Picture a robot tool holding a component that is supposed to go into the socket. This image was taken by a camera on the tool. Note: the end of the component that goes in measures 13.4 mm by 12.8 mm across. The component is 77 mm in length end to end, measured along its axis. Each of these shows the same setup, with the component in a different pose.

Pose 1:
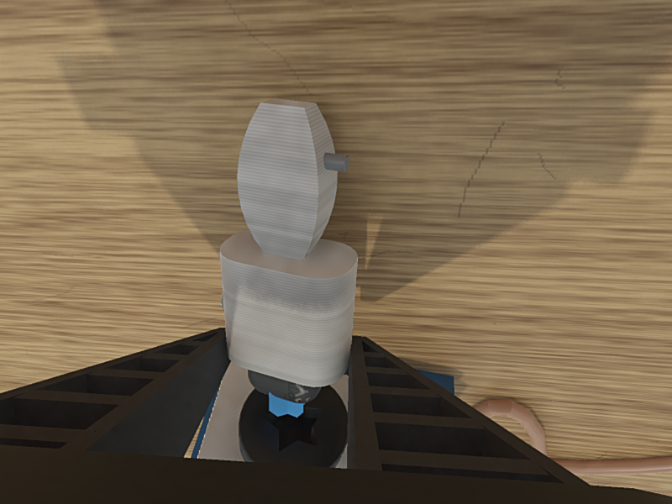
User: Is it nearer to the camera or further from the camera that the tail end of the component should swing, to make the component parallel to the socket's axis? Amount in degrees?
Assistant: 20.4° nearer
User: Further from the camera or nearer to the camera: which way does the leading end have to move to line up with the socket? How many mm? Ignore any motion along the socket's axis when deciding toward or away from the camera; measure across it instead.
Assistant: 0.8 mm nearer
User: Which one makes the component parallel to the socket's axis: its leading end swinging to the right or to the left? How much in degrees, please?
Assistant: 8.0° left

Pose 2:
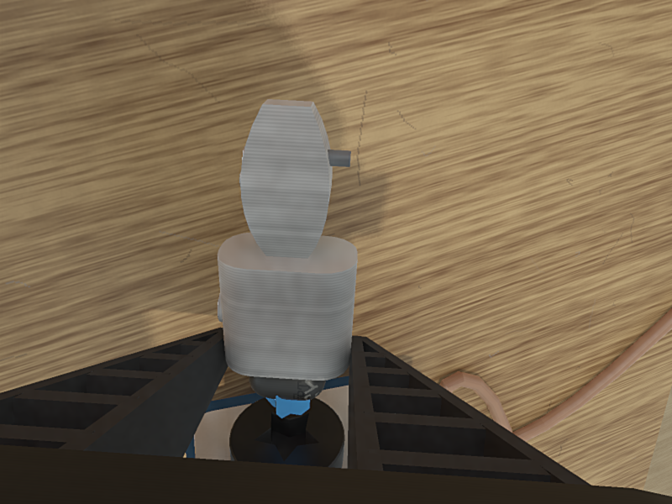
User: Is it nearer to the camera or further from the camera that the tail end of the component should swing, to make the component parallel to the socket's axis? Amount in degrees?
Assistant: 0.0°
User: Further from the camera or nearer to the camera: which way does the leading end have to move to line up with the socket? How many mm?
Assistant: 2.5 mm nearer
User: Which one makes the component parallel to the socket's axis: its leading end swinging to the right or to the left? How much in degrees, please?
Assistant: 0.0°
